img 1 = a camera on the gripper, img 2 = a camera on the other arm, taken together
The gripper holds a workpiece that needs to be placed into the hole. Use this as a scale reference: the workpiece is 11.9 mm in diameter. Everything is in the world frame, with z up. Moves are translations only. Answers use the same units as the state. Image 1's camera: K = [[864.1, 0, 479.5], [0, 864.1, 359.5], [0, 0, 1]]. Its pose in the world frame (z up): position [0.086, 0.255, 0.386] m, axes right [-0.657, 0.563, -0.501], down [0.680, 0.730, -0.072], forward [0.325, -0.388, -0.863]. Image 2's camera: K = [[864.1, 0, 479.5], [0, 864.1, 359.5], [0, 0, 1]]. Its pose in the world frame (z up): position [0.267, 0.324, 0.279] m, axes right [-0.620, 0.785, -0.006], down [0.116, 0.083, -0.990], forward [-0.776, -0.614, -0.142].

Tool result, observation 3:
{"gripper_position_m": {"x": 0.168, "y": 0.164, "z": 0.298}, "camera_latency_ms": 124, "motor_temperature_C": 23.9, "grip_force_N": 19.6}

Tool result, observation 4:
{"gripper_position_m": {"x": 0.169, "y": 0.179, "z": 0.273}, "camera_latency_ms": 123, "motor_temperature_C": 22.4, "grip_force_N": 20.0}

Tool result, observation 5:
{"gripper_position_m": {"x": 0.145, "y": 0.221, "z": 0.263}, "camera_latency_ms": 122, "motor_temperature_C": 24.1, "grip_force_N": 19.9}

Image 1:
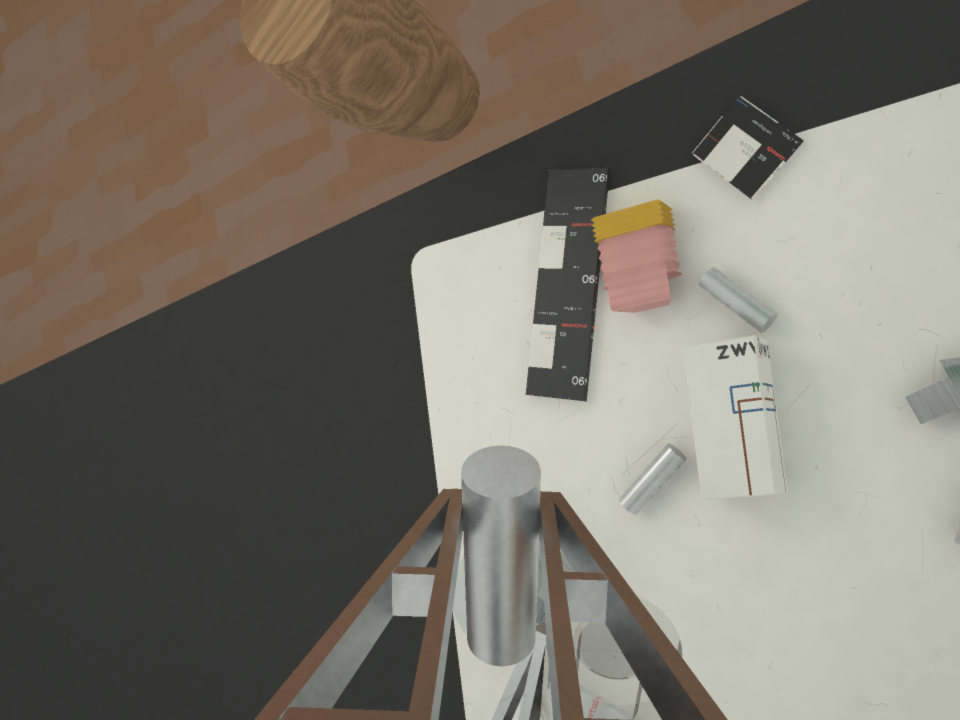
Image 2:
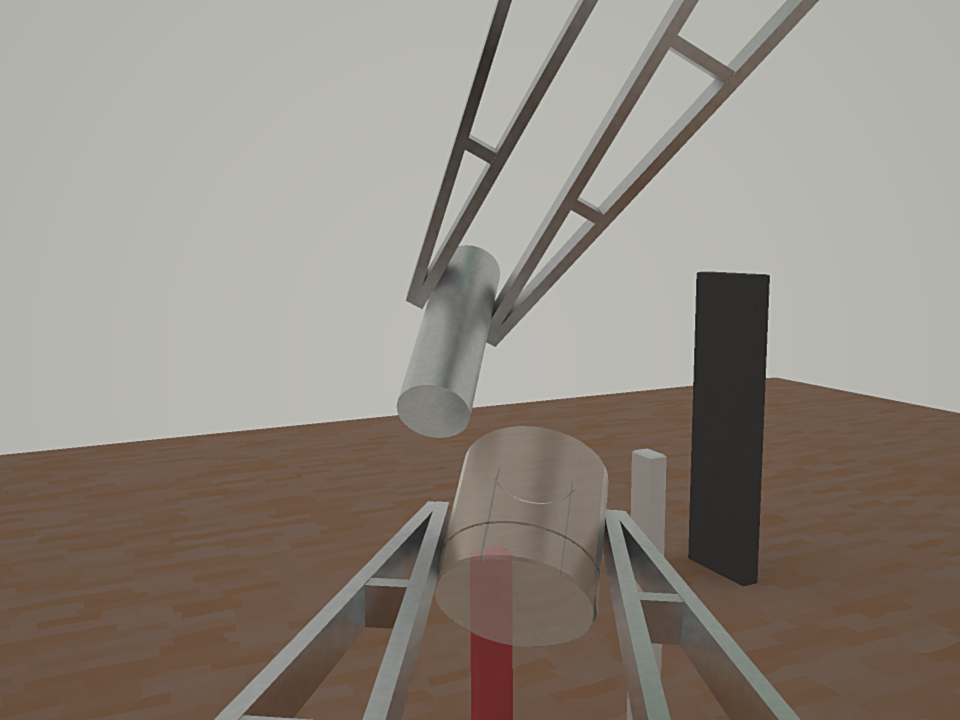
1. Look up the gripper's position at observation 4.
{"x": 0.169, "y": 0.179, "z": 0.273}

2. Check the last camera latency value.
122 ms

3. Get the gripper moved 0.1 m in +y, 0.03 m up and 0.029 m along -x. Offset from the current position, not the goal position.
{"x": -0.029, "y": 0.100, "z": 0.030}
